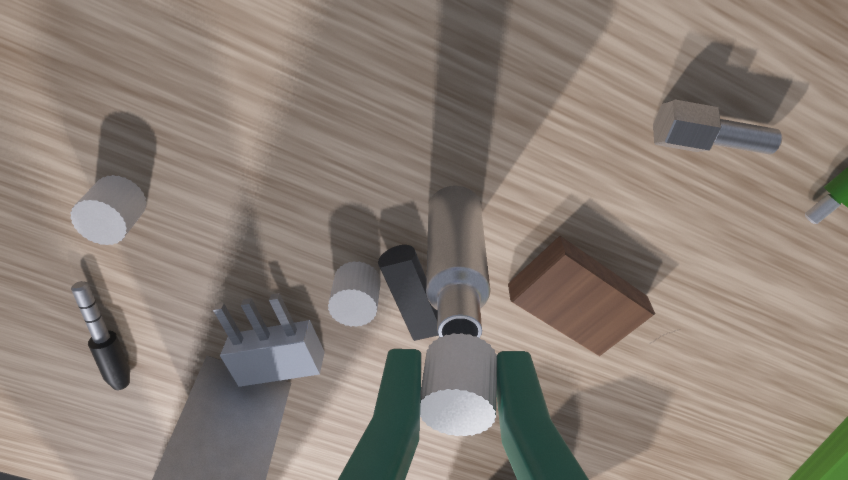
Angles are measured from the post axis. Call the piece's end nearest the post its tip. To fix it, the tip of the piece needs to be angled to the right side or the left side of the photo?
It needs to be angled to the left side.

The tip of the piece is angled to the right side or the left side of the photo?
It is angled to the right side.

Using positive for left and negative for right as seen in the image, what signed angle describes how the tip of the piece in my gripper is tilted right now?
-6°

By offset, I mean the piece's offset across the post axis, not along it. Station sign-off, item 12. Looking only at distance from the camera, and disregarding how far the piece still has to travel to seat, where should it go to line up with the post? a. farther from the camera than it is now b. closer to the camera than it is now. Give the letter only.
a

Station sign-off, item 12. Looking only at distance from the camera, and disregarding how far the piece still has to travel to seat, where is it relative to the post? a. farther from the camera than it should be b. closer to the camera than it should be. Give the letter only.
b

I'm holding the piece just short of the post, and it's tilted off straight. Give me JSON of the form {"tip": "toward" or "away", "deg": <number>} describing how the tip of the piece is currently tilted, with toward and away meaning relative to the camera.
{"tip": "toward", "deg": 4}

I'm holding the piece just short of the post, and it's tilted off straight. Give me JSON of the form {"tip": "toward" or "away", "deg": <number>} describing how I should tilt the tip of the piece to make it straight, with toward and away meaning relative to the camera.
{"tip": "away", "deg": 4}

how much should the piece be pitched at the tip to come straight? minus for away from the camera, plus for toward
-4°
